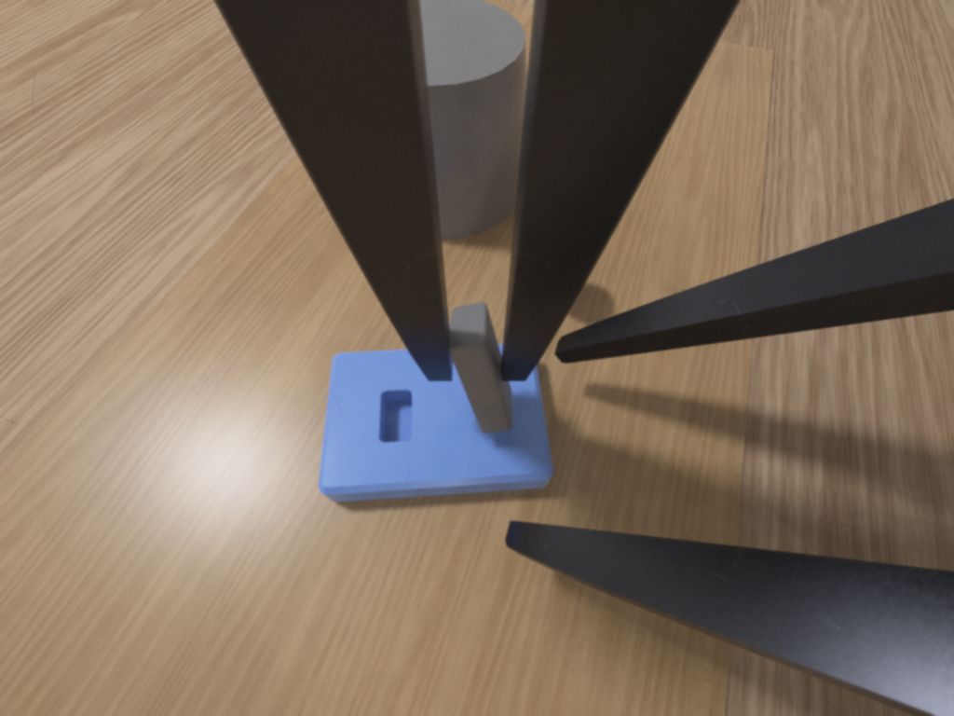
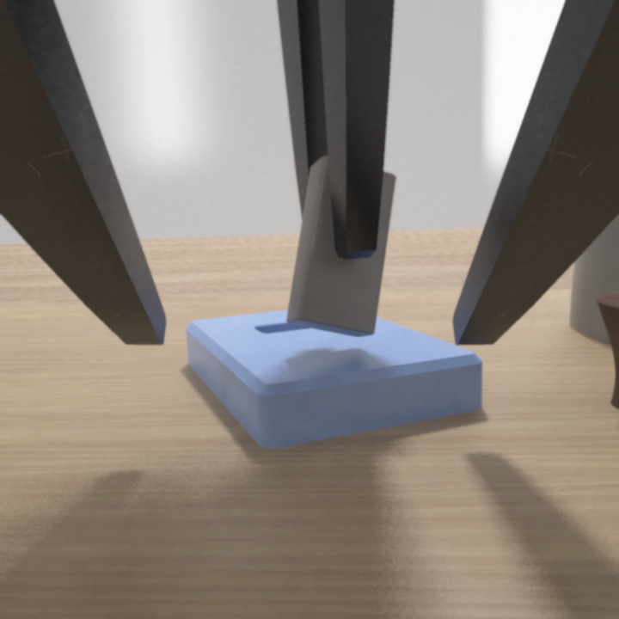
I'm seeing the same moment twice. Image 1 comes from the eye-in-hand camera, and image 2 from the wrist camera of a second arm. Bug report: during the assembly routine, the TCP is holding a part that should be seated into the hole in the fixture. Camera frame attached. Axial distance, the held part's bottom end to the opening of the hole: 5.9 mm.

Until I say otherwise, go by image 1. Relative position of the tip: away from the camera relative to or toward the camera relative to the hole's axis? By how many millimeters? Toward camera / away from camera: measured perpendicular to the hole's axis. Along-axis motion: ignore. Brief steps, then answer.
Image 1: tip at (496, 409), hole at (396, 414)
Image 2: tip at (329, 329), hole at (291, 326)
Let g be the gap along the axis, d the offset away from image 1's camera, and s the offset to the right in image 1
s ≈ 33.8 mm
In image 1 it looks -10.9 mm out along the axis: 0.42 g + 0.88 d - 0.24 s = -10.9
In image 2 it looks -1.1 mm out along the axis: 0.98 g + 0.09 d - 0.19 s = -1.1
Solving: g = 6.0 mm, d = -6.0 mm
Final answer: Toward, 6.0 mm

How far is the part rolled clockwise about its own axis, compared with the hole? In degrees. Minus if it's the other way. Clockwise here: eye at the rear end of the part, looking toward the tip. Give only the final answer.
4

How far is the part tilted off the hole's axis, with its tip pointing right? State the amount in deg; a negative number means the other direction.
12

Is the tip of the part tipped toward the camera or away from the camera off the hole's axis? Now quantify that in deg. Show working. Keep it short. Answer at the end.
Tip at (496, 409)
30 mm back along its center line: (474, 344)
If it were straight, that would be at (502, 365)
The difference has a component of 29.3 px away from the camera
At about 3.1 px/mm, that's 29.3 / 3.1 = 9.5 mm
Its rear end leans asin(9.5 / 30) = 18° that way, so its tip points toward the camera
Final answer: Toward, 18°
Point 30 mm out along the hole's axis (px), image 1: (380, 373)
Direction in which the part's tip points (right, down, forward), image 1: [0.25, 0.71, 0.66]
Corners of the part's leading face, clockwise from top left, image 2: (286, 323), (298, 320), (374, 334), (357, 337)
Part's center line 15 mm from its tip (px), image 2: (339, 264)
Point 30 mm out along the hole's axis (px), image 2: (286, 216)
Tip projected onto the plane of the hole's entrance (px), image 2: (330, 354)
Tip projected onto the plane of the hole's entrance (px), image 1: (496, 416)

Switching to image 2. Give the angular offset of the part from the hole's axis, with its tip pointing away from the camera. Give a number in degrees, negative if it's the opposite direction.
-19
